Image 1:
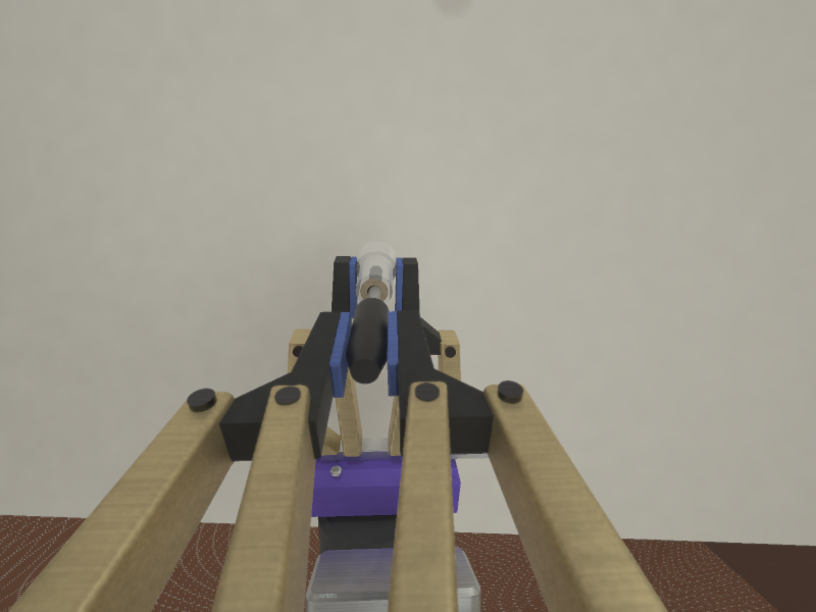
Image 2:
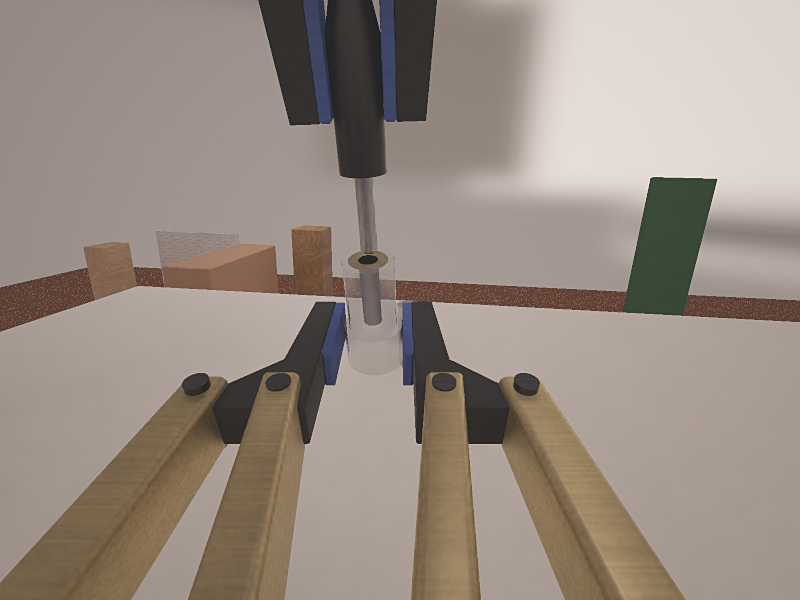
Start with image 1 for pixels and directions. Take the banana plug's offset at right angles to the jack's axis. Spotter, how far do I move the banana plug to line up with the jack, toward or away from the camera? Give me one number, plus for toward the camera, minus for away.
-1.0 mm
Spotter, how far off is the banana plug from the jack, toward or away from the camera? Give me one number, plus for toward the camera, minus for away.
+1.0 mm
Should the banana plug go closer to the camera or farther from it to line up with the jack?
Farther
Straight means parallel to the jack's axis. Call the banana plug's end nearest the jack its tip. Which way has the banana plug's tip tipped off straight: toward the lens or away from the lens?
Away from the lens, by 4.4°.
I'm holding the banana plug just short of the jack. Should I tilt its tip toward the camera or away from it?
Toward the camera.
